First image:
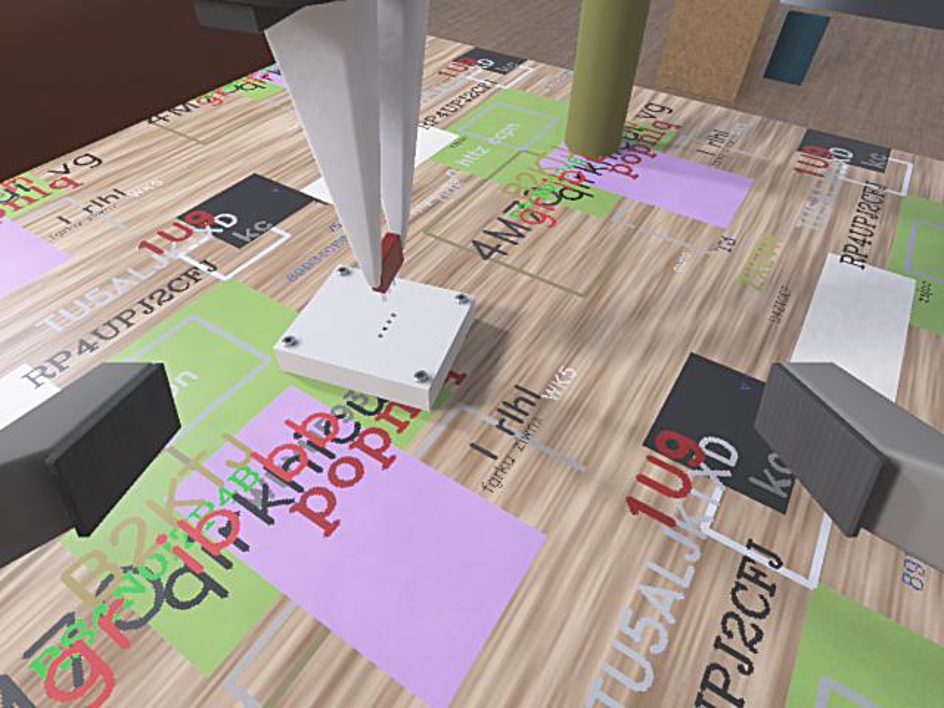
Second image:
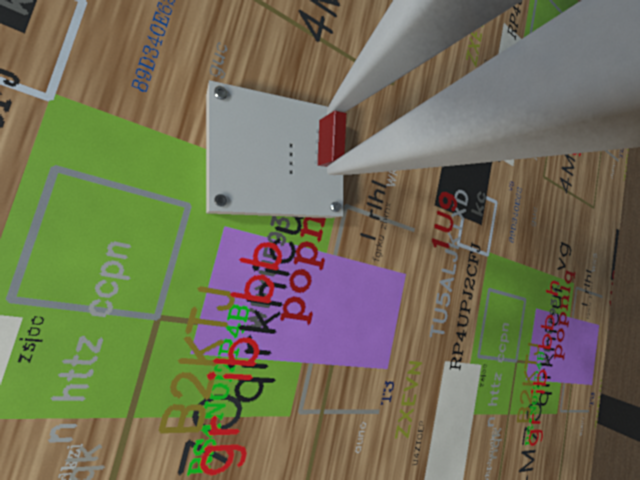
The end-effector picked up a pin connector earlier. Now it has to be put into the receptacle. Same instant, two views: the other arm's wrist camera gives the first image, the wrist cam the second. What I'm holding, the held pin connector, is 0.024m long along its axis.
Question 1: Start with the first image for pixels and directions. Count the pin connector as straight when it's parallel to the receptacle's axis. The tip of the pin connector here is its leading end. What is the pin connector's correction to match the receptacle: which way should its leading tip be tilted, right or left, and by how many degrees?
Left, 3 degrees
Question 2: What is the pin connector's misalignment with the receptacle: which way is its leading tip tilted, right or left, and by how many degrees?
Right, 3 degrees
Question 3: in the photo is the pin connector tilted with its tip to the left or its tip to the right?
right
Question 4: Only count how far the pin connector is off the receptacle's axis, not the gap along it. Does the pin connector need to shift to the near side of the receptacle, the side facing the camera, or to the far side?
far
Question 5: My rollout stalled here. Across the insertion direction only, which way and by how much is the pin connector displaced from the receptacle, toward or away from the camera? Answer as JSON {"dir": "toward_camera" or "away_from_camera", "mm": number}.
{"dir": "toward_camera", "mm": 2}
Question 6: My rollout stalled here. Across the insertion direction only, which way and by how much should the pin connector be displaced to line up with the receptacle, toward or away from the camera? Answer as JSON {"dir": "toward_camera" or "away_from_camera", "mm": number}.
{"dir": "away_from_camera", "mm": 2}
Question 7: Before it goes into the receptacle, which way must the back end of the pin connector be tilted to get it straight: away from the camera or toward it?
The back end must be tilted 5° away from the camera.
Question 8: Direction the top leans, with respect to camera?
Toward the camera.
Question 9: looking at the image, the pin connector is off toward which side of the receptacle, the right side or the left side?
the right side
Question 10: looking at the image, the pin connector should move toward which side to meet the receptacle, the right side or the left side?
the left side
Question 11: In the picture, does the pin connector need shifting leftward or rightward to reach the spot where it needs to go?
It needs shifting leftward.
